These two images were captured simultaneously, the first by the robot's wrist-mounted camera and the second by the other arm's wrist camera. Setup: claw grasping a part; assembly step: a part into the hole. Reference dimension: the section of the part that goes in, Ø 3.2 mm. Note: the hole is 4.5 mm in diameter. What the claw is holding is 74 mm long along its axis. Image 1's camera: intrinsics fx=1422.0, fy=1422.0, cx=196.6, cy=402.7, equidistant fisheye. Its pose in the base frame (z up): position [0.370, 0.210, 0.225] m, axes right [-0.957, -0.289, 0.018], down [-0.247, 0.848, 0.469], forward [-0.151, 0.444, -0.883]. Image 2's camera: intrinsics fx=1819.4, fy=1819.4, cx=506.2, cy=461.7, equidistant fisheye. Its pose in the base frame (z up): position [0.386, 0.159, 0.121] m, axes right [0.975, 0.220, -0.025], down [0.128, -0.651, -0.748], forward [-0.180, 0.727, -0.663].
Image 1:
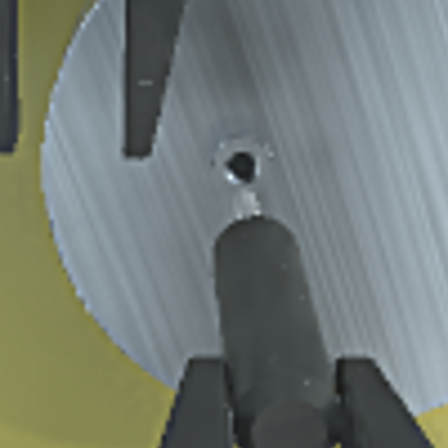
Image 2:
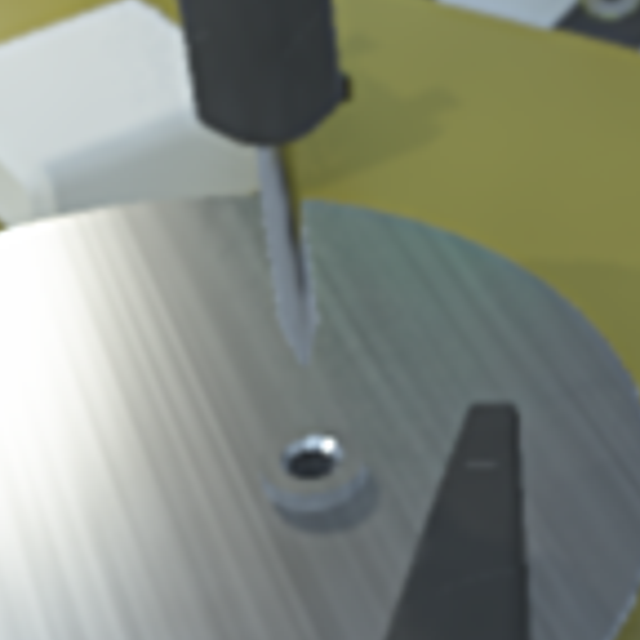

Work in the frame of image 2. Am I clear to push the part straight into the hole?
Yes. It's lined up and straight, so slide it straight in.
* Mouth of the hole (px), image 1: (242, 167)
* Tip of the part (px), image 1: (243, 190)
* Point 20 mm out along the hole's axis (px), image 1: (249, 211)
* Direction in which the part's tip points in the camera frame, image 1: [-0.04, -0.47, 0.88]
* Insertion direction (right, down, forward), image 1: [-0.02, -0.47, 0.88]
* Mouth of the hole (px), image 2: (311, 458)
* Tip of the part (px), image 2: (304, 365)
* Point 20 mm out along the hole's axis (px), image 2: (289, 279)
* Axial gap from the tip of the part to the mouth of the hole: 10.8 mm
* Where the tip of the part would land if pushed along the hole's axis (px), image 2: (316, 458)
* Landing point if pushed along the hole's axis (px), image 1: (239, 167)
